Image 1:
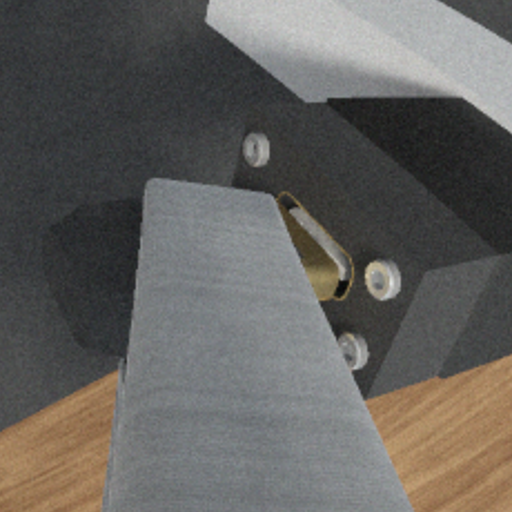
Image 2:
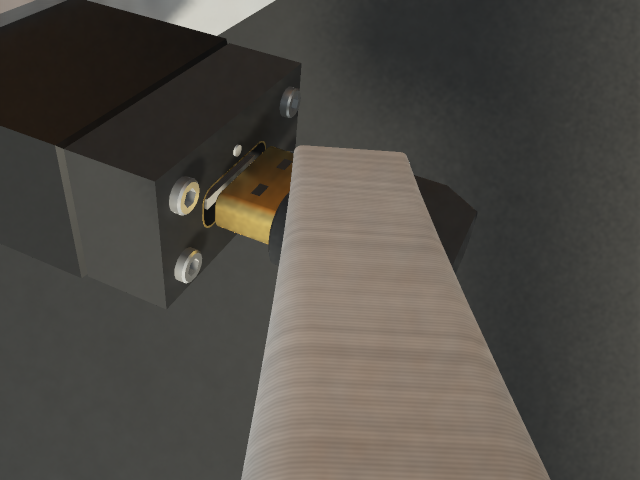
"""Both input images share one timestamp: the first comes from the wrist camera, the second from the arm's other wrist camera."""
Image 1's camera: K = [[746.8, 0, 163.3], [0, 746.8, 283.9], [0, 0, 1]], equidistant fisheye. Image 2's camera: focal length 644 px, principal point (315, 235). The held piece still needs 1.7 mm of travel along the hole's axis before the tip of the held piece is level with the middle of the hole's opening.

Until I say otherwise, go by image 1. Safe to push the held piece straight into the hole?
Yes. It's lined up and straight, so slide it straight in.
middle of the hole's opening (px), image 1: (310, 244)
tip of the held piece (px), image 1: (301, 247)
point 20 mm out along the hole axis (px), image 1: (196, 262)
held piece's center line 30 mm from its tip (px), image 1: (119, 277)
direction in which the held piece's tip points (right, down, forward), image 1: [0.90, -0.16, 0.41]
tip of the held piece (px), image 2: (245, 184)
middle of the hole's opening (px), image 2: (236, 182)
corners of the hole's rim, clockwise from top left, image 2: (203, 195), (265, 137), (264, 172), (204, 231)
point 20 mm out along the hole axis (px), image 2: (342, 219)
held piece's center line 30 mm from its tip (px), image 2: (411, 241)
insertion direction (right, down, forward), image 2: [-0.90, -0.32, 0.28]
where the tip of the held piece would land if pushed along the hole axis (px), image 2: (236, 181)
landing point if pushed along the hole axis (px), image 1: (310, 245)
